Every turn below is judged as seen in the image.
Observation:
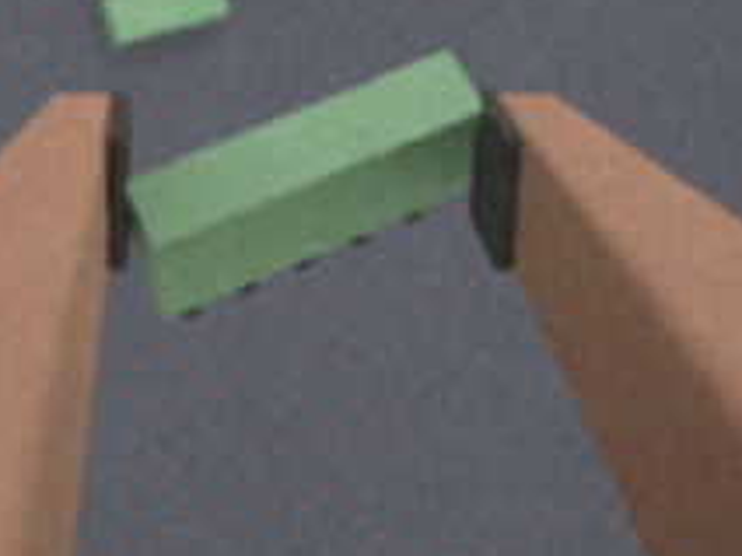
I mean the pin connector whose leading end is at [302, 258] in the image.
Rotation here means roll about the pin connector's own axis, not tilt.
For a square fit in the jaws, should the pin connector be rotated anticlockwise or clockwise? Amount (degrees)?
23 deg clockwise
